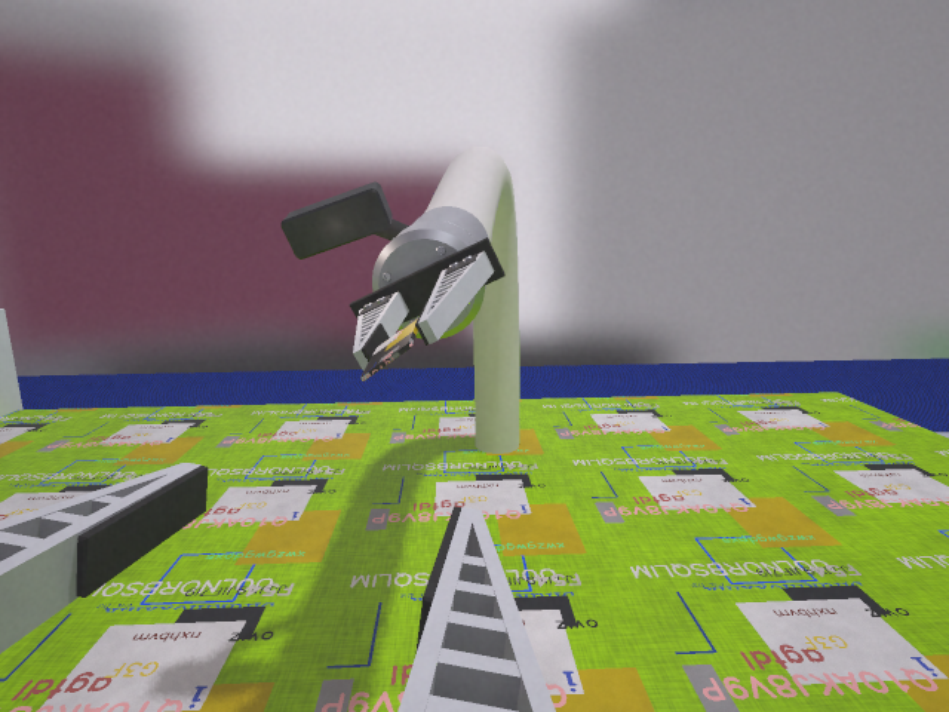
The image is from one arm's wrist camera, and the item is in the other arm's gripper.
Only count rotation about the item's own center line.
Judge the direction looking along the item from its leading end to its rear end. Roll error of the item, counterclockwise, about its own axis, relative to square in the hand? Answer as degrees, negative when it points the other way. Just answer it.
11.0
